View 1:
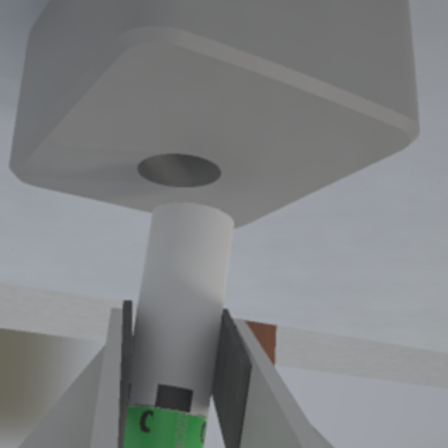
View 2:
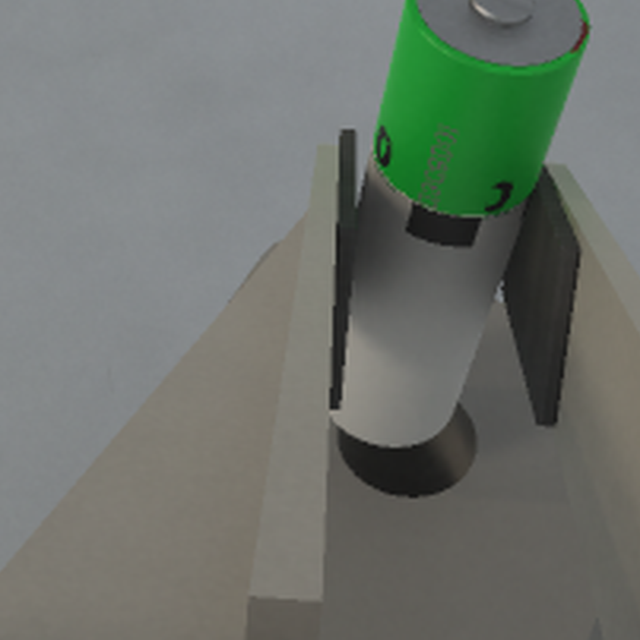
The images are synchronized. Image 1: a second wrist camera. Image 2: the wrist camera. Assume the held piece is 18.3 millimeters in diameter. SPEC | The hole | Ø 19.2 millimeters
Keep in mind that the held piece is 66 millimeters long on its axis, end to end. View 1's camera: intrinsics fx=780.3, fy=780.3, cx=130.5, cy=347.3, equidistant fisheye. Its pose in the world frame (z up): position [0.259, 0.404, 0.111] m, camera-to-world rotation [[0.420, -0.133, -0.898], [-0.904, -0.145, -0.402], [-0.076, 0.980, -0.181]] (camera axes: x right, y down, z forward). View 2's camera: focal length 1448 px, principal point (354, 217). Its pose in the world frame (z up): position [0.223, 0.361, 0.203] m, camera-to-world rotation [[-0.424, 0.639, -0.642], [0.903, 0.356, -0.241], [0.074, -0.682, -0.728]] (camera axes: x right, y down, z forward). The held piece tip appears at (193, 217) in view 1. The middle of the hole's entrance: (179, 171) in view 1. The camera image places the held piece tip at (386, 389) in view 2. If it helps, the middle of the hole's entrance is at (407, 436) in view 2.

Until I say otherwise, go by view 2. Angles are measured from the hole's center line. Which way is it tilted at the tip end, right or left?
left
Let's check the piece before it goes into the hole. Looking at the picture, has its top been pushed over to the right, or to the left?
Right
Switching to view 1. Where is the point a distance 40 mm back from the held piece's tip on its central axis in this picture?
(167, 393)
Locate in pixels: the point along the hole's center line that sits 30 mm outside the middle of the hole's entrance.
(170, 298)
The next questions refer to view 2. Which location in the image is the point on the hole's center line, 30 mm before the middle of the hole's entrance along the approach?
(432, 295)
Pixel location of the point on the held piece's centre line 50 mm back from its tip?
(467, 117)
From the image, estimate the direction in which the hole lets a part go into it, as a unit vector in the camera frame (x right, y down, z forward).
[-0.07, 0.68, 0.73]
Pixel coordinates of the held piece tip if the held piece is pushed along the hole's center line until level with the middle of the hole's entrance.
(379, 437)
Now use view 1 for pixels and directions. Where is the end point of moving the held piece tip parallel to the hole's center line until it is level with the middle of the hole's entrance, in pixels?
(195, 172)
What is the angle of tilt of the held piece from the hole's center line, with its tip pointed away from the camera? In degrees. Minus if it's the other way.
1.4
